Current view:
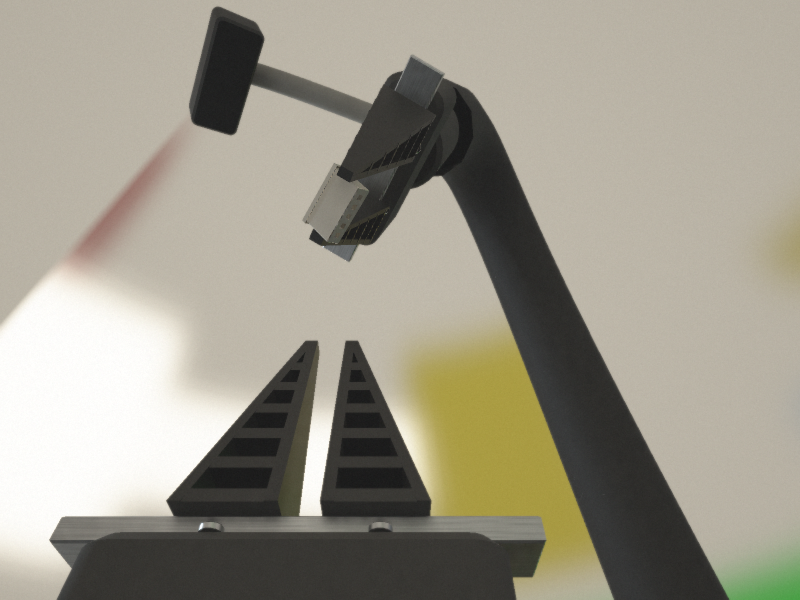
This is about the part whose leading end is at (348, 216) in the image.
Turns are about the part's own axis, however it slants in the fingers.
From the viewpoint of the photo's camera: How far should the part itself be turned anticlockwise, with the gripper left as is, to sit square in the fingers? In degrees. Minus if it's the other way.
+10
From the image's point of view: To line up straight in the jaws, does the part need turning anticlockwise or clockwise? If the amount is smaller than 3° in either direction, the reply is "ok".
anticlockwise
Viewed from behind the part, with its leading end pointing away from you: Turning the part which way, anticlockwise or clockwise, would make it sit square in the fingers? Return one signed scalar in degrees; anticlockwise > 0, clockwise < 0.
-10
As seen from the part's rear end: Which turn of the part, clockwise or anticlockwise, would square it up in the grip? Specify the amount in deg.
10° clockwise
